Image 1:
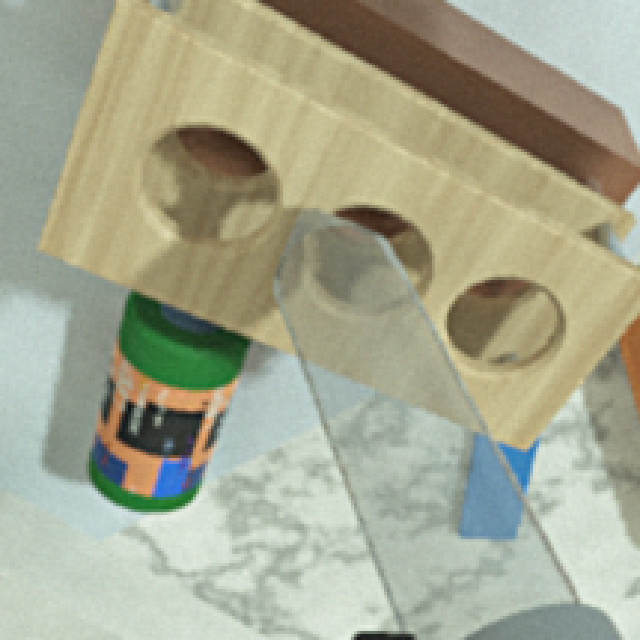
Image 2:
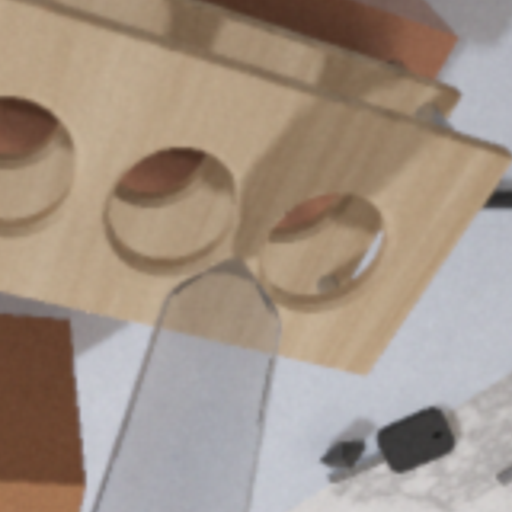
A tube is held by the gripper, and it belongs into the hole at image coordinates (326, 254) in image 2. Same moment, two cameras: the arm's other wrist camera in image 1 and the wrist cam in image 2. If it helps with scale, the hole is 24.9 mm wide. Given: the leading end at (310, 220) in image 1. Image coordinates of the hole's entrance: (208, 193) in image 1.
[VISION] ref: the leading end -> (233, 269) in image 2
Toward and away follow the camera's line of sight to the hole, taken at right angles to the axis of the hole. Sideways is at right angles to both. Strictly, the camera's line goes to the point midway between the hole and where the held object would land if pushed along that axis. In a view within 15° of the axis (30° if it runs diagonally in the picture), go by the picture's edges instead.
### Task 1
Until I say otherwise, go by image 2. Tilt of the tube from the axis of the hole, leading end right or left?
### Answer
right

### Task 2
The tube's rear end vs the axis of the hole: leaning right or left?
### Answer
left

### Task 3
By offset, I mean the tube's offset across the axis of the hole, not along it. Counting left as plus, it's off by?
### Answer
17 mm

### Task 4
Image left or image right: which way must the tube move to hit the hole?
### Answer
Image right

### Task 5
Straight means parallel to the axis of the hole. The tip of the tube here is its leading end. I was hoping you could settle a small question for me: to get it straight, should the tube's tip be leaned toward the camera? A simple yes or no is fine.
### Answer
Yes
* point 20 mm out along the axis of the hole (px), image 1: (190, 246)
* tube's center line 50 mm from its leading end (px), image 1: (386, 389)
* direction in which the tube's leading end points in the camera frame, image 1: [-0.36, -0.68, 0.63]
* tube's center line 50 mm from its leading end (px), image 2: (191, 433)
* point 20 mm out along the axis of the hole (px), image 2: (353, 312)
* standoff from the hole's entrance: 4 mm
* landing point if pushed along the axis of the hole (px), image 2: (230, 259)
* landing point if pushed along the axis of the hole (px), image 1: (311, 211)
